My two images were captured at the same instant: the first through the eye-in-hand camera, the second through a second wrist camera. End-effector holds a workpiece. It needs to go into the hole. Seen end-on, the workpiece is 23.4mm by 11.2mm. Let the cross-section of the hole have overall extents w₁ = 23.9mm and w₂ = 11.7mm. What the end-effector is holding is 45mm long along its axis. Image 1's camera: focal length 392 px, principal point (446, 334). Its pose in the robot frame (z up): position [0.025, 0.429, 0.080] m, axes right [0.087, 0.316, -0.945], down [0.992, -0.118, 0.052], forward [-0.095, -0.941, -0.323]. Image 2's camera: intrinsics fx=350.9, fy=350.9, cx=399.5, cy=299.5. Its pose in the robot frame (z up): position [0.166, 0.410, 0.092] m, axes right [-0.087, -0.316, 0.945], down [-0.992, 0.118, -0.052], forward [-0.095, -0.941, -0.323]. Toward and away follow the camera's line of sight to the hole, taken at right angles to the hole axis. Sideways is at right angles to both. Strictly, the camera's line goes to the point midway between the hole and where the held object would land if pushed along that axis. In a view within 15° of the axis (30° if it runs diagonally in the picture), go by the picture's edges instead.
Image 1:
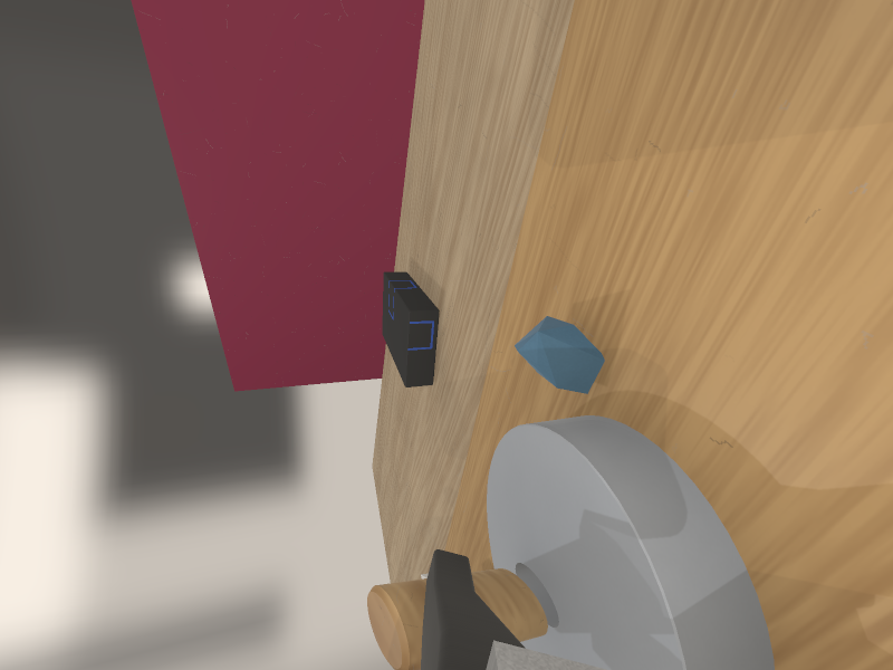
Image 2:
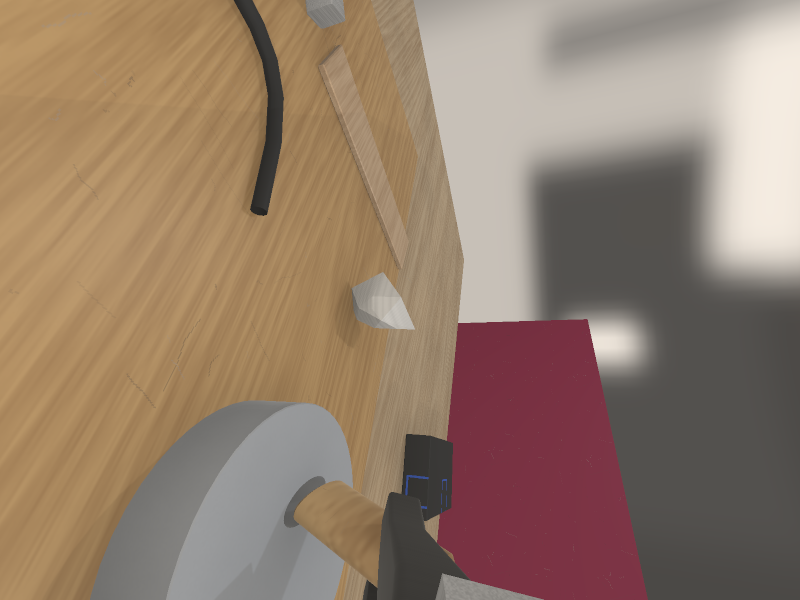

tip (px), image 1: (521, 599)
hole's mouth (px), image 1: (535, 592)
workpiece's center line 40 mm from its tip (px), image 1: (401, 623)
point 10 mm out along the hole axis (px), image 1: (504, 601)
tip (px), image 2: (318, 498)
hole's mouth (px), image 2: (306, 500)
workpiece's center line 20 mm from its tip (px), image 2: (365, 532)
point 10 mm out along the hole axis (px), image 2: (333, 504)
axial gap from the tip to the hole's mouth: 4 mm
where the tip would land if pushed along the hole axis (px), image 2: (307, 496)
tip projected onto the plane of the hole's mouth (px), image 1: (534, 595)
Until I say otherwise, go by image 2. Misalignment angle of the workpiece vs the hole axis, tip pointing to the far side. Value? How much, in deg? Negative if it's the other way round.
4
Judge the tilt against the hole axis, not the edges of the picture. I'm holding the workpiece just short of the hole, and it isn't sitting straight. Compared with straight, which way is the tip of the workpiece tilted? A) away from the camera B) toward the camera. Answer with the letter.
A
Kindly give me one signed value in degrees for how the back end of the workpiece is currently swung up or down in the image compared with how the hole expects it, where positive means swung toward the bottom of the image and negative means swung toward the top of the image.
+20°
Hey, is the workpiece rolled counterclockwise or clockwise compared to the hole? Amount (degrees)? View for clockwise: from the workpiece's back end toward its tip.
clockwise, 5°
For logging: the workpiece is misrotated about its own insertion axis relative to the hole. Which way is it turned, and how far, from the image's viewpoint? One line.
clockwise 5 degrees
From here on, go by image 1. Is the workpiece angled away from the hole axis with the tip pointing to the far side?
yes
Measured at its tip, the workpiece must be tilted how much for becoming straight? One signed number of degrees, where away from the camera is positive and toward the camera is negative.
-20°
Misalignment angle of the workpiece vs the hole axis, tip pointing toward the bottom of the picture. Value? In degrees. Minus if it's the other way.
3
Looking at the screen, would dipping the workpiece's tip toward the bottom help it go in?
No
